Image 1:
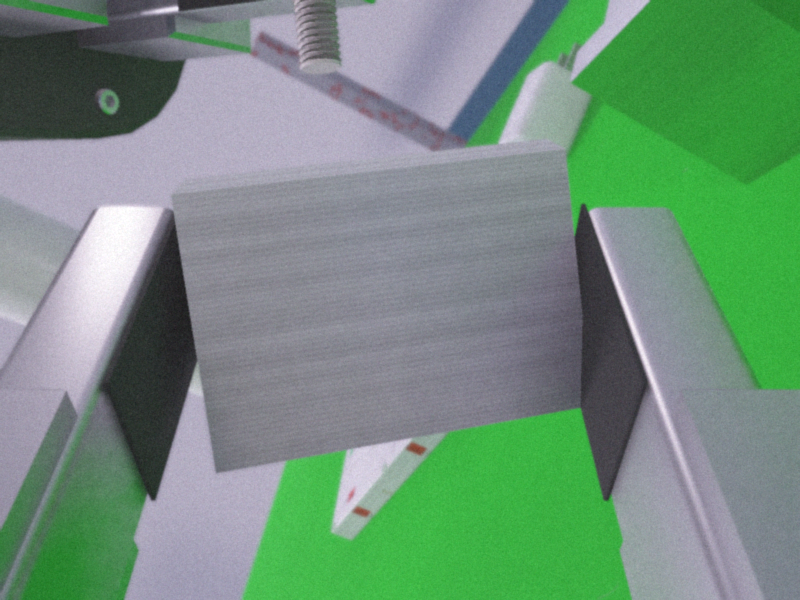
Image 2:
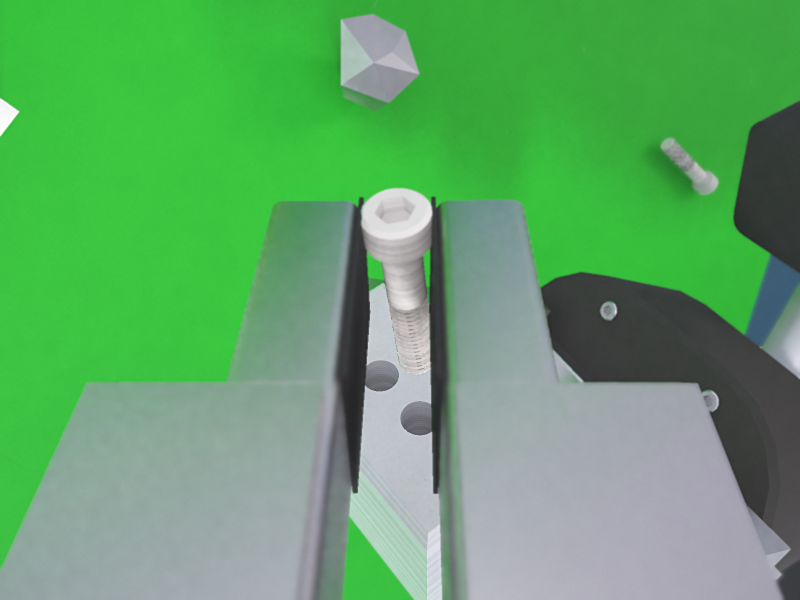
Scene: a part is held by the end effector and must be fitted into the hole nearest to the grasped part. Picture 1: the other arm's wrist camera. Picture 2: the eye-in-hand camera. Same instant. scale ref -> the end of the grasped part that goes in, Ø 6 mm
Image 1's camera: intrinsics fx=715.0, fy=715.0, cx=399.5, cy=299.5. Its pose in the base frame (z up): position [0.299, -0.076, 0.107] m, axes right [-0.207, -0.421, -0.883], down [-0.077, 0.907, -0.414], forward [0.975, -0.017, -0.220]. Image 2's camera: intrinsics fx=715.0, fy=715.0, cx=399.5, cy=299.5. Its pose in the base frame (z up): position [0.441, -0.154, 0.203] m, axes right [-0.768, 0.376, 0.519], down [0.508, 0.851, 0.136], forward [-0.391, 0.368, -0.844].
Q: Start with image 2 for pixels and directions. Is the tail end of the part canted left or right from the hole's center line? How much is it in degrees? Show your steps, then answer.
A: Tip at (416, 359)
30 mm back along its center line: (397, 228)
If it were straight, that would be at (413, 227)
The difference has a component of 15.9 px left
At about 7.68 px/mm, that's 15.9 / 7.68 = 2.1 mm
Its tail end leans asin(2.1 / 30) = 4° that way, so its tip points right
Answer: left, 4°
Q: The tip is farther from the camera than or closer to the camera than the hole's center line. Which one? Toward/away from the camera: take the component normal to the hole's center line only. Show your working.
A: Image 2: tip at (416, 359), hole at (419, 417)
Image 1: tip at (321, 68), hole at (318, 173)
Let g be the gap along the axis, d the offset away from image 2's camera, and s the offset to the right in image 2
s ≈ -0.3 mm
In image 2 it looks 9.3 mm out along the axis: 0.51 g + 0.86 d = 9.3
In image 1 it looks 14.0 mm out along the axis: 1.0 g + 0.05 d + 0.07 s = 14.0
Solving: g = 13.9 mm, d = 2.6 mm
Answer: farther
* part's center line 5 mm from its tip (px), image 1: (317, 31)
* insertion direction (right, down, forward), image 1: [0.13, 0.99, 0.11]
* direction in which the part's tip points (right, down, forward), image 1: [0.10, 0.99, 0.04]
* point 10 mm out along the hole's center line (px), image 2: (419, 386)
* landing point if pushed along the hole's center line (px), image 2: (417, 405)
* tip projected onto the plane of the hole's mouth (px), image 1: (335, 170)
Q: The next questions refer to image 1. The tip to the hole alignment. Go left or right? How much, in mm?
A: left, 2.3 mm
